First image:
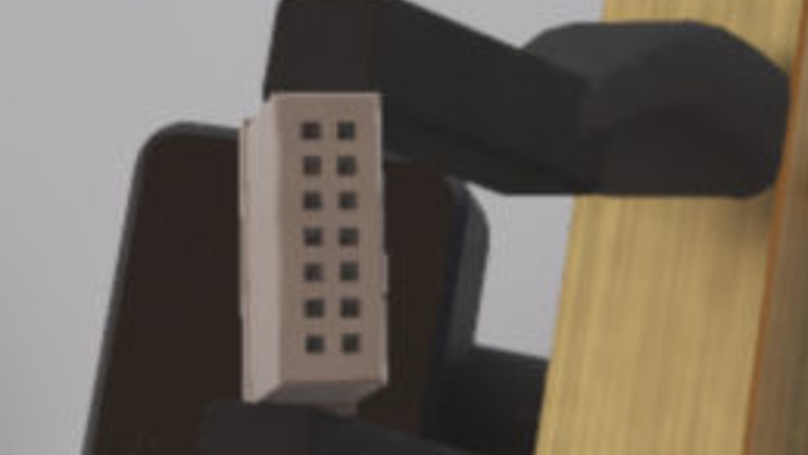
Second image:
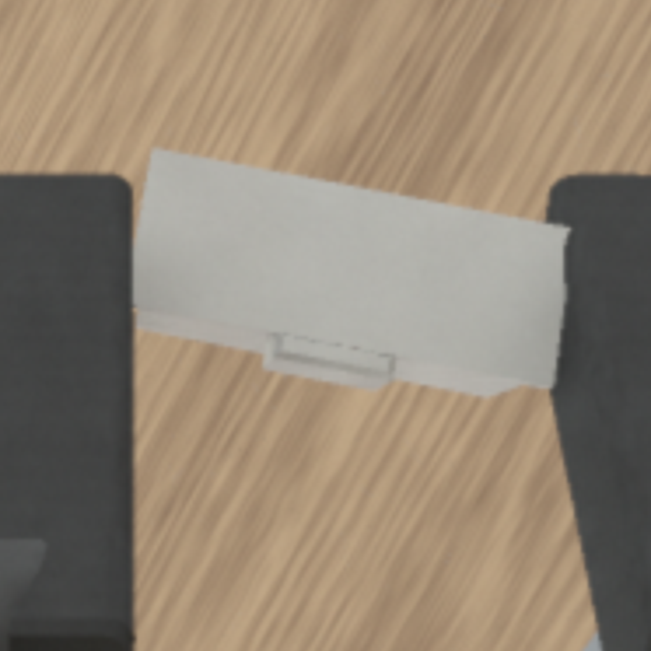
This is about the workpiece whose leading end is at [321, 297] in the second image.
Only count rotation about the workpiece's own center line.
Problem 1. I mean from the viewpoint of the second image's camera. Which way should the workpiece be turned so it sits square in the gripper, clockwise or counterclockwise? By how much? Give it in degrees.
Counterclockwise, 11°

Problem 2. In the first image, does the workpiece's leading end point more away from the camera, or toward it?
Toward
